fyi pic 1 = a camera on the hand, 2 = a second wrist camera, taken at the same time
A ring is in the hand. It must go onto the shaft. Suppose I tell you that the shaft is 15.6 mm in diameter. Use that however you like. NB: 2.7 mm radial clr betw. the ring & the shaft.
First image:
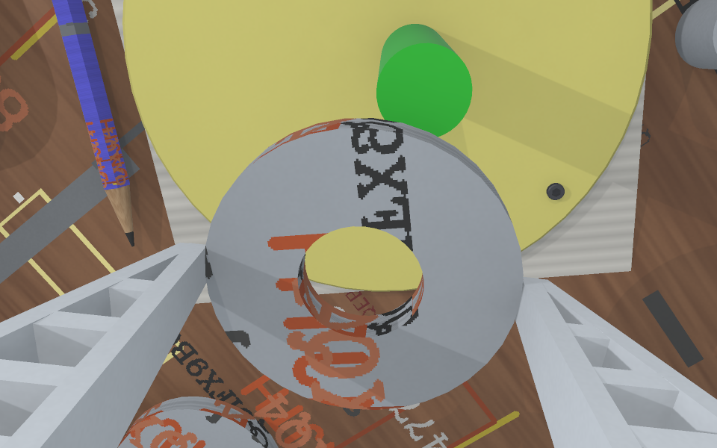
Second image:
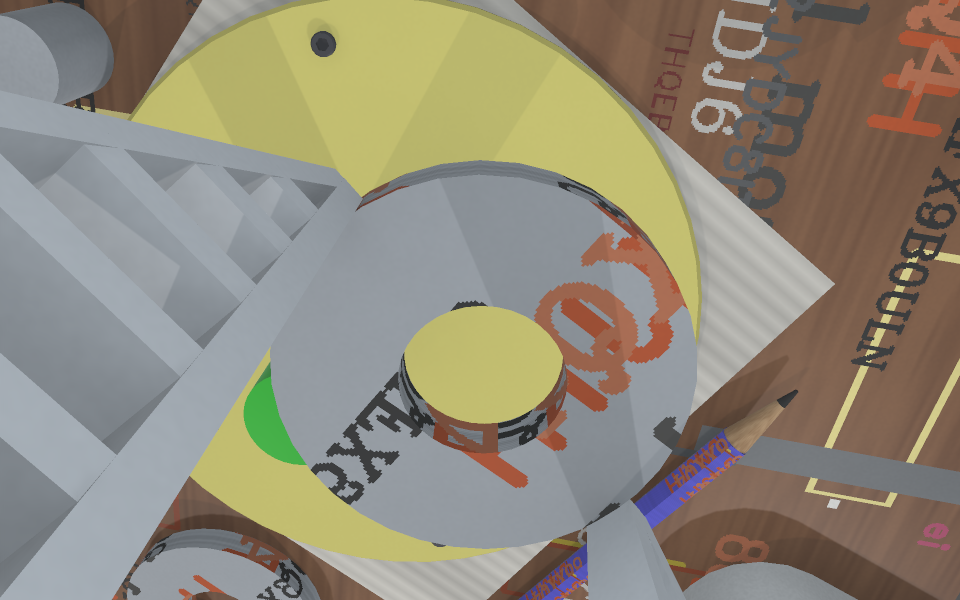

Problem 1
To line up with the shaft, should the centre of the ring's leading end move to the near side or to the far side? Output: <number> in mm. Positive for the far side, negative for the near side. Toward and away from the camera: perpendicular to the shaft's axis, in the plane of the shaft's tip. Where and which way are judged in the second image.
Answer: 21.9

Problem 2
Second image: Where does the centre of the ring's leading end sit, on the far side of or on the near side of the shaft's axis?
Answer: Near side

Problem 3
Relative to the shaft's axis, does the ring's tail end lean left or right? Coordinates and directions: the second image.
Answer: Right

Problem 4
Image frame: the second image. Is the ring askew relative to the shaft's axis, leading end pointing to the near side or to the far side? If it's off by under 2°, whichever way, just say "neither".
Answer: neither

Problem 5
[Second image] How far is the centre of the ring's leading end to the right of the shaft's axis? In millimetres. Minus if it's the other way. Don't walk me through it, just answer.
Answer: 21.8

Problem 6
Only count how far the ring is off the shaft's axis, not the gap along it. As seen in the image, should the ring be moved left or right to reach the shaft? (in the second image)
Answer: Left
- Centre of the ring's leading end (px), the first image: [363, 265]
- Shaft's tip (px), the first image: [424, 92]
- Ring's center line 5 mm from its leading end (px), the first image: [361, 278]
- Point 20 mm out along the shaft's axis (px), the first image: [432, 120]
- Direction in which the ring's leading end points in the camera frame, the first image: [0.09, -0.40, 0.91]
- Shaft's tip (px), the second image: [296, 420]
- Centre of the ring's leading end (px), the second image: [483, 356]
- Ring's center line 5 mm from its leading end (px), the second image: [482, 375]
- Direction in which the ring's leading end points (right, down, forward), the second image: [0.02, -0.41, 0.91]
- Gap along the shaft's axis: 4.8 mm
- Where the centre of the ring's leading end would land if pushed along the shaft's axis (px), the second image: [485, 340]
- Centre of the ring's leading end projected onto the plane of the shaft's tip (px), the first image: [364, 253]
